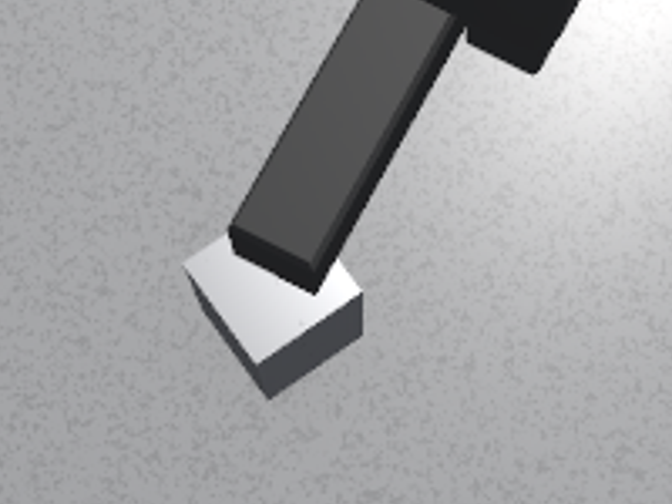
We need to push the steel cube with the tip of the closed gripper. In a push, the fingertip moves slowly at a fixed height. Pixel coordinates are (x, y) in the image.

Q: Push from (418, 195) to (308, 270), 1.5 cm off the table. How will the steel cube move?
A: It slides along with almost no turn.
